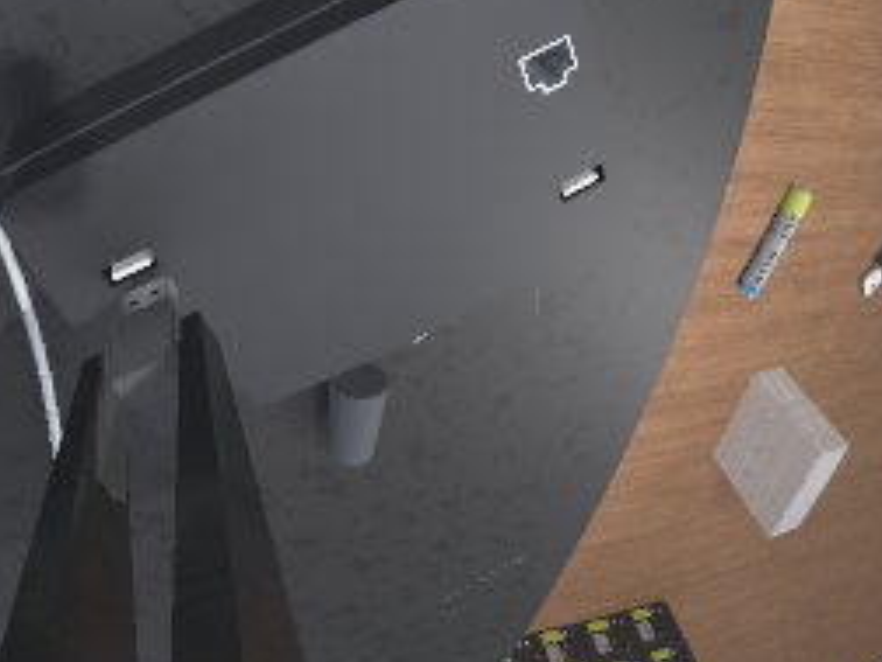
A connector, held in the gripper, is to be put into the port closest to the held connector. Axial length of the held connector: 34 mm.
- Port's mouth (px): (129, 268)
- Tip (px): (148, 292)
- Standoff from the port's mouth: 2 mm
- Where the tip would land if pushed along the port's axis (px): (148, 286)
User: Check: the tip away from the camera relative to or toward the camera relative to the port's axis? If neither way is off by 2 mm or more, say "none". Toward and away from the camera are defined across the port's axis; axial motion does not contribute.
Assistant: Away
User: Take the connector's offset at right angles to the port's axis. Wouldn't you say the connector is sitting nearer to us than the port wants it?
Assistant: No
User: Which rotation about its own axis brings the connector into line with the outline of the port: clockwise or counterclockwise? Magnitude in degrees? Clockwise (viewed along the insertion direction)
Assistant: Clockwise, 0.4°
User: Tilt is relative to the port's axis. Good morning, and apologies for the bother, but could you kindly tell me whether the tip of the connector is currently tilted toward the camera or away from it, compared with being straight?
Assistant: Away
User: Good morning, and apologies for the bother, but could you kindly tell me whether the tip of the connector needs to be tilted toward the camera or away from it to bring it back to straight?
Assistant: Toward
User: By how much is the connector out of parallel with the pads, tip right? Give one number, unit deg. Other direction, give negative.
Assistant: -2.9
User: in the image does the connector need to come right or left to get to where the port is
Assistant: left
